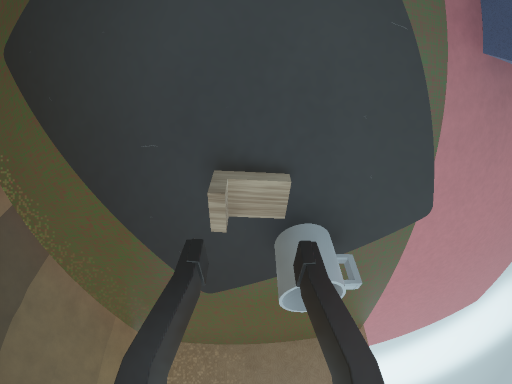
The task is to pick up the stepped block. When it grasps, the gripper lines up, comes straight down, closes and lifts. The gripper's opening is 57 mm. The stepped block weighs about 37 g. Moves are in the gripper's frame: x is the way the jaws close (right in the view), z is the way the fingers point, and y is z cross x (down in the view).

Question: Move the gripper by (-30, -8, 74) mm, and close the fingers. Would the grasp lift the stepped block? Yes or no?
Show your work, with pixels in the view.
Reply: Open fingertips: (187, 179) and (250, 179)
Their height above the table: 21 mm
Way in: clear.
The fingers overlap it by 17 mm from their tips.
Width at the pads: 14 mm
Once gripped, the pads press on it head-on.
Weight: about 37 g
Center of mass: (243, 197), 30 mm horizontally from the middle of where it's gripped
The pads can hold that.
Answer: Yes

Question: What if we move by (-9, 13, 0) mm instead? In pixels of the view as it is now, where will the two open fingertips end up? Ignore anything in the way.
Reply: (196, 263) and (279, 265)

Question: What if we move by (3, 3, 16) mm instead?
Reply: (214, 237) and (295, 238)
